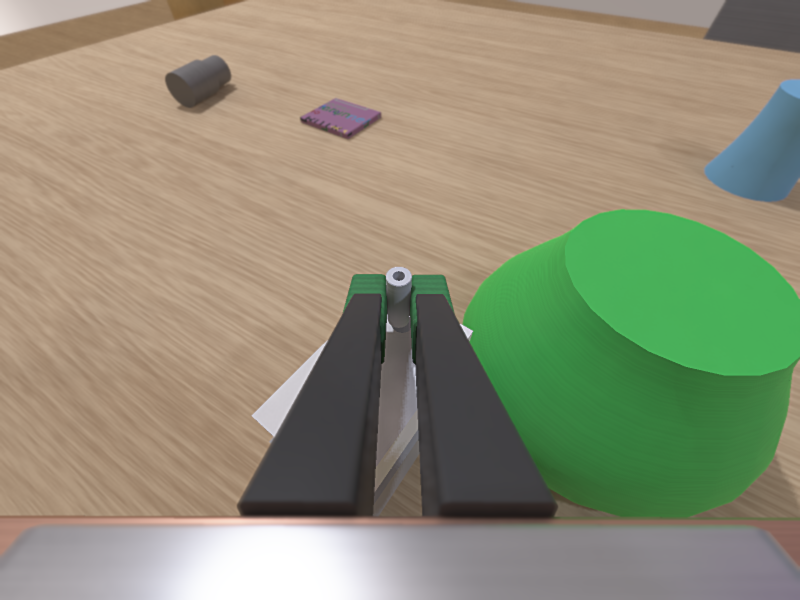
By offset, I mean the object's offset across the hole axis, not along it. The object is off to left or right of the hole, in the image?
Left

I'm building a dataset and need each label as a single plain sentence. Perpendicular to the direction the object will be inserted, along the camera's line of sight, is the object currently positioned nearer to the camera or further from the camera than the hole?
It is positioned nearer to the camera.

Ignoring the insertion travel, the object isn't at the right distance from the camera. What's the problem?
It's too close to the camera.
